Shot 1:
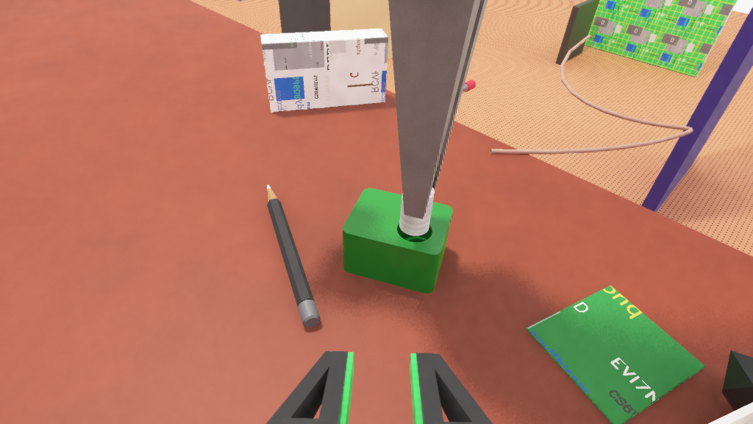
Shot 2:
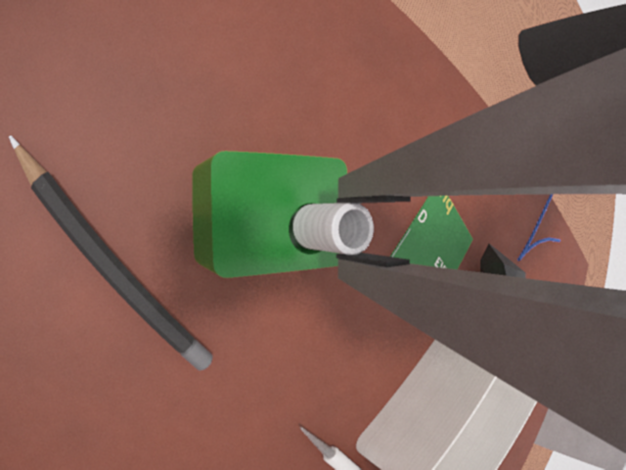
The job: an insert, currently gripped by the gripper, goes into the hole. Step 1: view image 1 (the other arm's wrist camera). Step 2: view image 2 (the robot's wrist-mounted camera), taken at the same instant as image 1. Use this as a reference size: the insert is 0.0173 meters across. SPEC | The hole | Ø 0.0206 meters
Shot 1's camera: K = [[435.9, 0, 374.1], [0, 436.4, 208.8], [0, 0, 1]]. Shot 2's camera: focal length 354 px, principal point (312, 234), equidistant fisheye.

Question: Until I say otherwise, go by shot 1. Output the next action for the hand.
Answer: It's lined up and straight, so push it straight in.
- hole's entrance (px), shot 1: (414, 229)
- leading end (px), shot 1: (414, 225)
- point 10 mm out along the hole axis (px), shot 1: (416, 217)
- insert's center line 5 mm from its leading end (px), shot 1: (415, 219)
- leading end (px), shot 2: (312, 226)
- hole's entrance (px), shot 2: (311, 228)
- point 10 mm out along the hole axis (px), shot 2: (325, 229)
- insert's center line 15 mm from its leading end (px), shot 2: (334, 227)
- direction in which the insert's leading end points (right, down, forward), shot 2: [-0.52, -0.05, 0.85]
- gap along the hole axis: 2.2 mm
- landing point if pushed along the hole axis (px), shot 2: (309, 226)
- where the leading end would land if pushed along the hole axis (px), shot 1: (413, 228)
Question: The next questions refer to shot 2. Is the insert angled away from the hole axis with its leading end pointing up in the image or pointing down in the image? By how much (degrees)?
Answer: 0°
